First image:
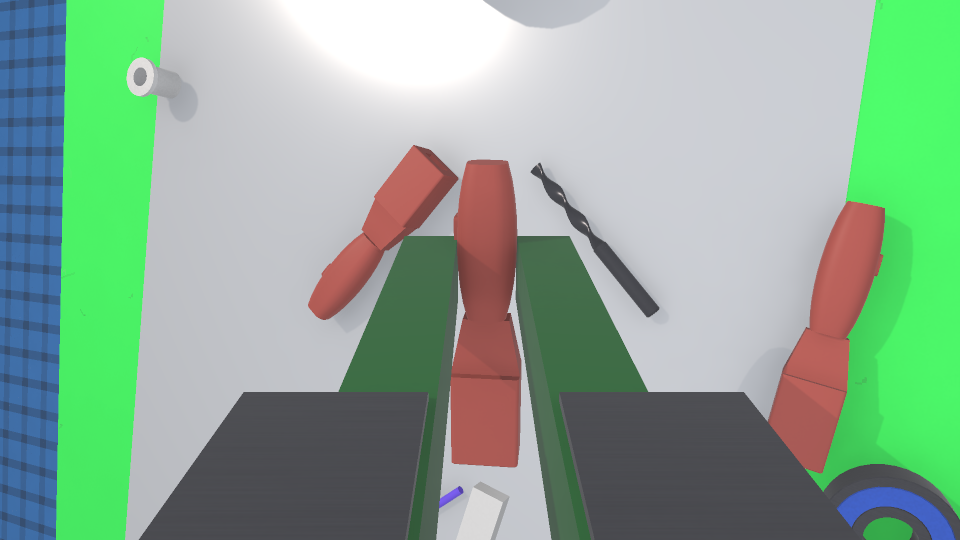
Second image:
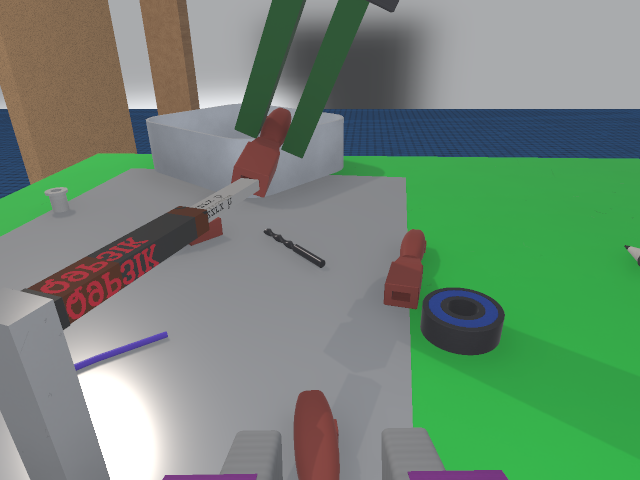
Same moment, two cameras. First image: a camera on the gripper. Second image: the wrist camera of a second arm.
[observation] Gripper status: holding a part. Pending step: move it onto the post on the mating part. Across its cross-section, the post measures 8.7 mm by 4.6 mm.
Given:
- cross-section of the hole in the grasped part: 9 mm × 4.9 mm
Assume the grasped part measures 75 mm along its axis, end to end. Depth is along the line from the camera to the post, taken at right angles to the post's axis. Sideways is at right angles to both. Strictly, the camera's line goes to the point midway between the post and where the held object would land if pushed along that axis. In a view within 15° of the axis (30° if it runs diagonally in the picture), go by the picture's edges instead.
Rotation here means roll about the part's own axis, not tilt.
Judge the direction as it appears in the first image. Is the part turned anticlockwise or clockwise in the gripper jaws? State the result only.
Clockwise
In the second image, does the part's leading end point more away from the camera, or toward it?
Toward
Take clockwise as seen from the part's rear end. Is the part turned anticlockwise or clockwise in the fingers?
Clockwise
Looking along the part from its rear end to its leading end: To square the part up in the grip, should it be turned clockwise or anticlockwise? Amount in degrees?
Anticlockwise, 6°
